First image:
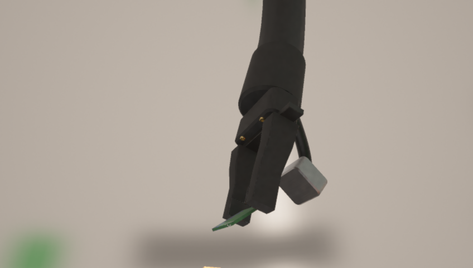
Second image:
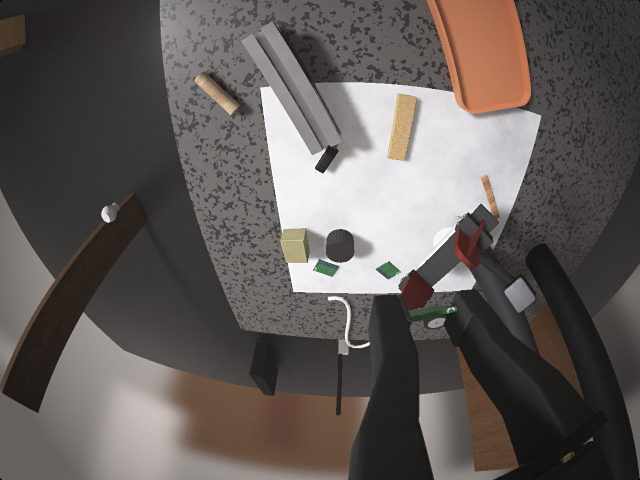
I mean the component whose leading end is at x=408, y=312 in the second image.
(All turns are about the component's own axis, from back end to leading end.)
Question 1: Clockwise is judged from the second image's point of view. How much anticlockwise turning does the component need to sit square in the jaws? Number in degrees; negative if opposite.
-7

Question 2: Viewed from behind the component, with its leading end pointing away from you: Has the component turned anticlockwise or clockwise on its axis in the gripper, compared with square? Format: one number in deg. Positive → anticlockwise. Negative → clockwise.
7

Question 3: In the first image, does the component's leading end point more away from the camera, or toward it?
Toward
